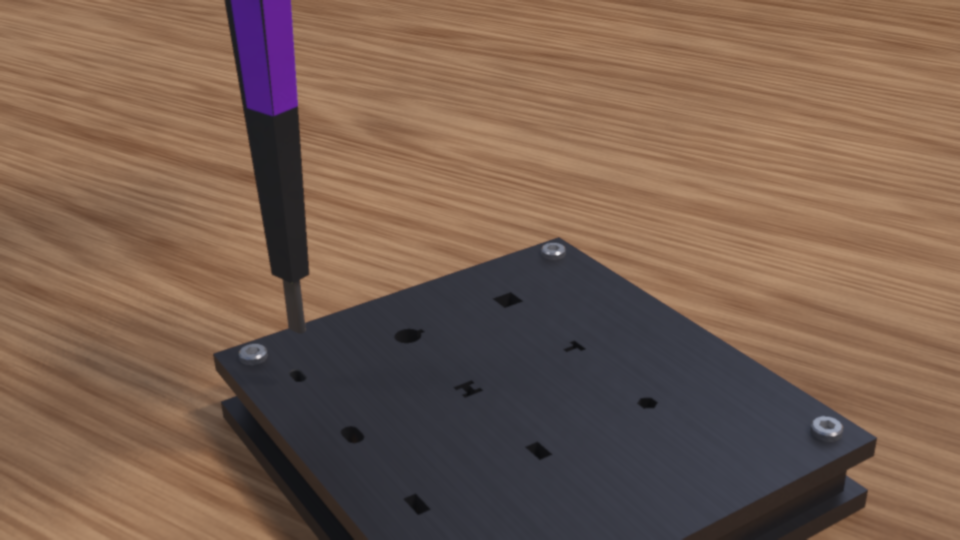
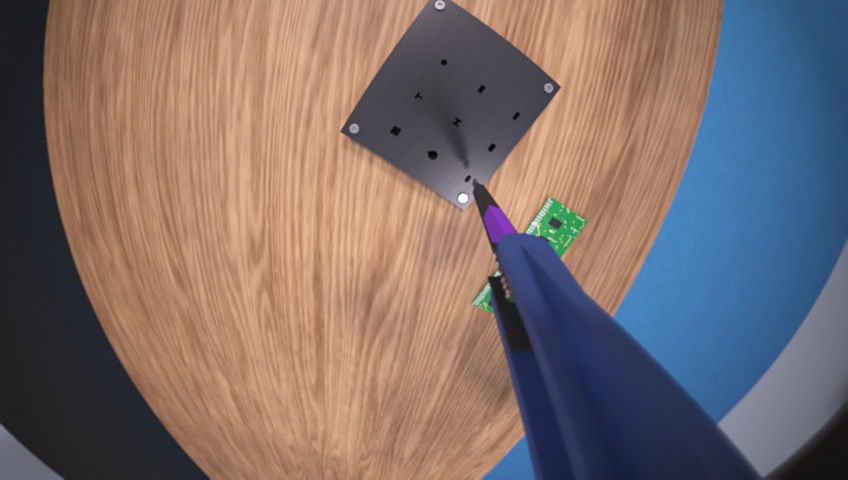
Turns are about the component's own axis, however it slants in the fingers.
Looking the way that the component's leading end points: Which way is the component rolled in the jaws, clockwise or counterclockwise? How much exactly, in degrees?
Clockwise, 16°

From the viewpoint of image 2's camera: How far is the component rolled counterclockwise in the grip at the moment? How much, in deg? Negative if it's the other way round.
-16

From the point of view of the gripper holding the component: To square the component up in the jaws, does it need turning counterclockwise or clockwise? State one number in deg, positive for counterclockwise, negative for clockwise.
16
